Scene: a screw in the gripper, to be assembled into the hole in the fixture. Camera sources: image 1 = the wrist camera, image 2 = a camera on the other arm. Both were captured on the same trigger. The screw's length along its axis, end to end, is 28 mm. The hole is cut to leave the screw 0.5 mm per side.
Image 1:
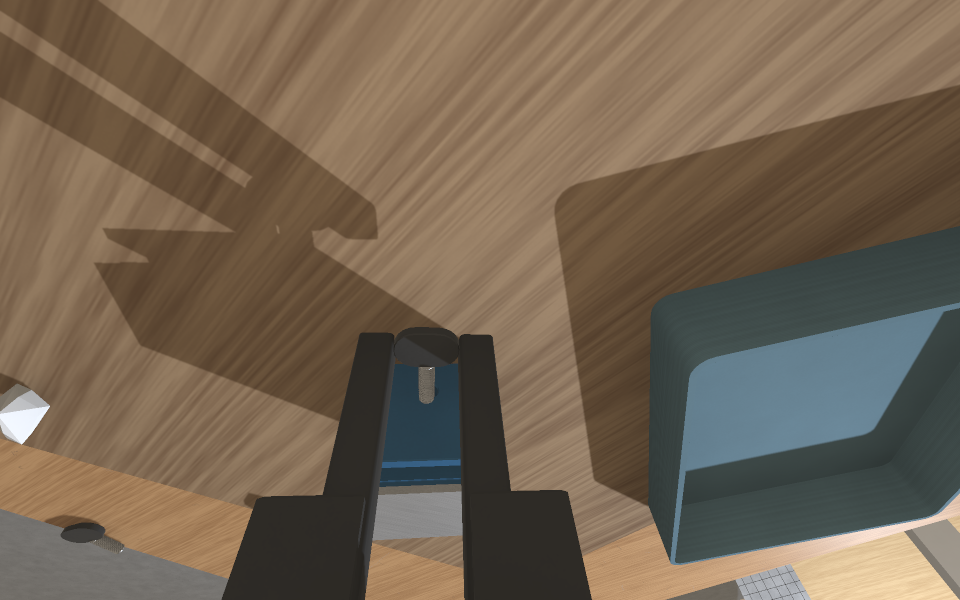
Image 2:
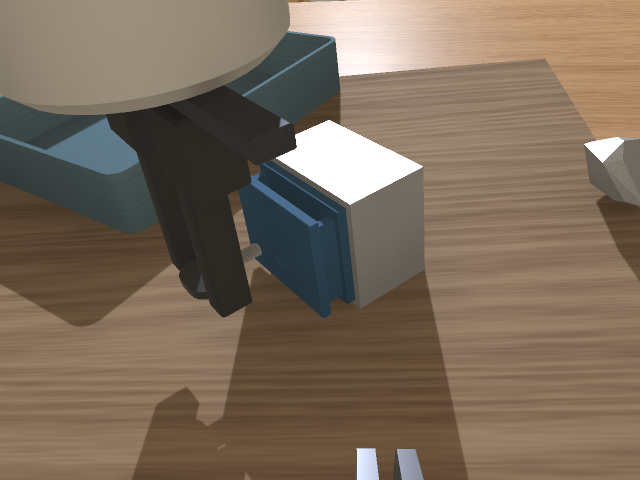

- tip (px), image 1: (426, 398)
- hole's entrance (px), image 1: (429, 390)
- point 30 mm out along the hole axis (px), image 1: (430, 326)
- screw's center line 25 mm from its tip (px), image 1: (426, 339)
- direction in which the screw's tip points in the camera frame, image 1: [-0.09, 0.79, 0.61]
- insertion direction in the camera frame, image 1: [-0.09, 0.78, 0.62]
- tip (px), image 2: (258, 248)
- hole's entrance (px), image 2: (280, 259)
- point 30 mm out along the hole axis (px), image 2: (208, 297)
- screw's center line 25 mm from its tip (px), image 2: (194, 282)
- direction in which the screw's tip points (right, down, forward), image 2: [0.80, -0.45, 0.40]
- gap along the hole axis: 8 mm
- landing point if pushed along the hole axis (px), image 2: (277, 238)
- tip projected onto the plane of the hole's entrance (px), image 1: (426, 414)
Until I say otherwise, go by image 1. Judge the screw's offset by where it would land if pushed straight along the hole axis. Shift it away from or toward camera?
Away
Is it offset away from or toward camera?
Toward
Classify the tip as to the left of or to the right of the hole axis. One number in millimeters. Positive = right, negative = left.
-1
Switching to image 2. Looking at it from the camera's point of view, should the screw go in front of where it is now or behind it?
behind
